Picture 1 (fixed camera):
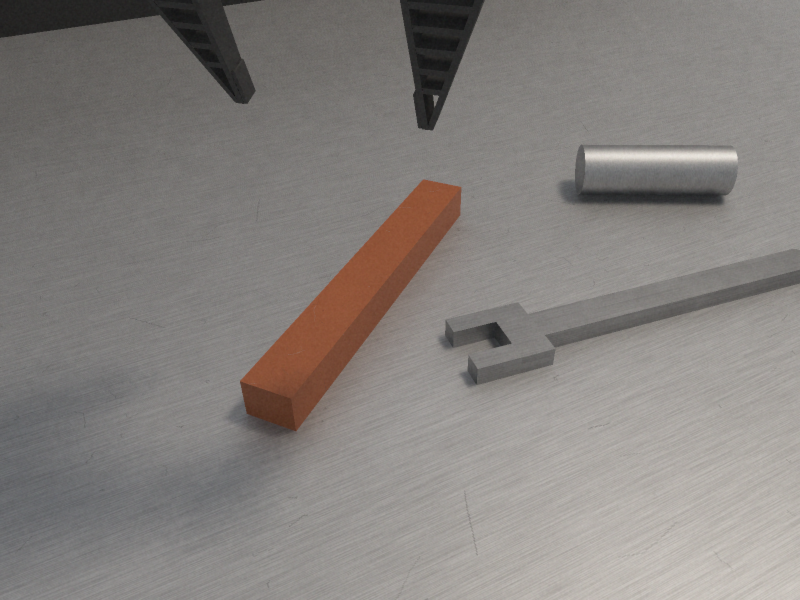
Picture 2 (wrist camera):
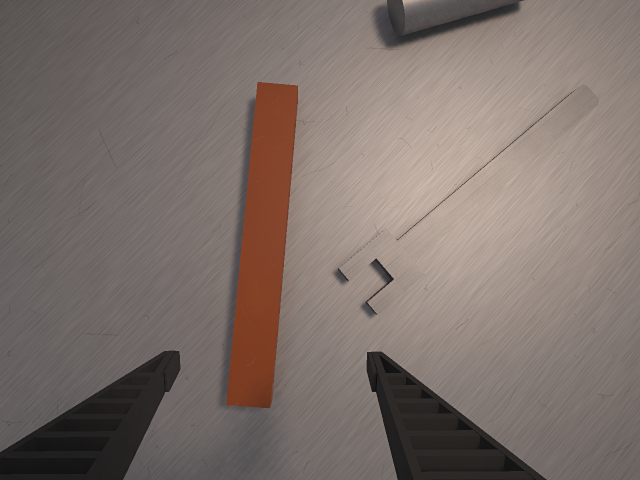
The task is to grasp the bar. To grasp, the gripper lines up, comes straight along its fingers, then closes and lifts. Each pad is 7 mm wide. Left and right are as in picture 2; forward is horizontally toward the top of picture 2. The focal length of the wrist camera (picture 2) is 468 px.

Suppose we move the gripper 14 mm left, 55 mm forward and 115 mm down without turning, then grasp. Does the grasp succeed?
Yes

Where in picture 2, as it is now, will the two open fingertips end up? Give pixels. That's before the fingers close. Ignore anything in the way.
(208, 243) and (318, 244)

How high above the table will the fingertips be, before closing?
15 mm
